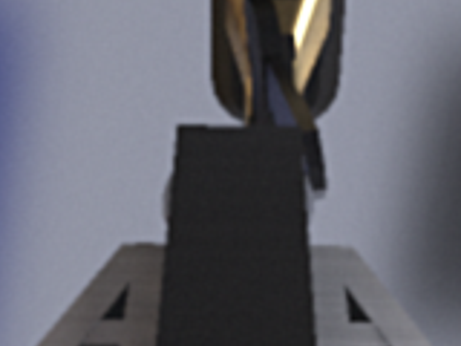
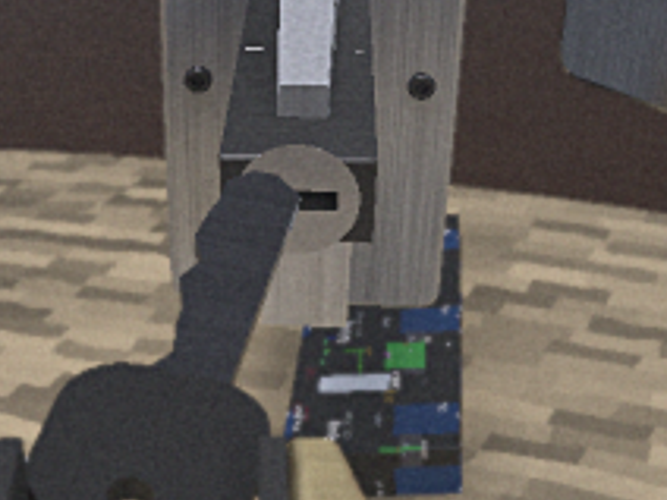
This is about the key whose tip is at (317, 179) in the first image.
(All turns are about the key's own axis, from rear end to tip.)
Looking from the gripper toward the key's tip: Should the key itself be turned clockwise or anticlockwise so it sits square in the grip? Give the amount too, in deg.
anticlockwise, 5°

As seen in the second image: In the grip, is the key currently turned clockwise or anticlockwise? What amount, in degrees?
clockwise, 5°

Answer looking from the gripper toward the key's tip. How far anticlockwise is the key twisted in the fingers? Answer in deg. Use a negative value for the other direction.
-5
